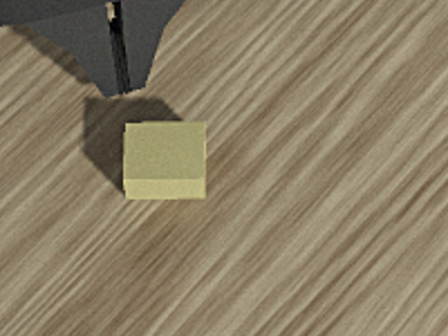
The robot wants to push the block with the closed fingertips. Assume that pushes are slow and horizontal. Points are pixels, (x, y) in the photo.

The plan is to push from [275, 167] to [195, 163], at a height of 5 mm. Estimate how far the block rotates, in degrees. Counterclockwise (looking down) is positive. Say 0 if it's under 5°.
0
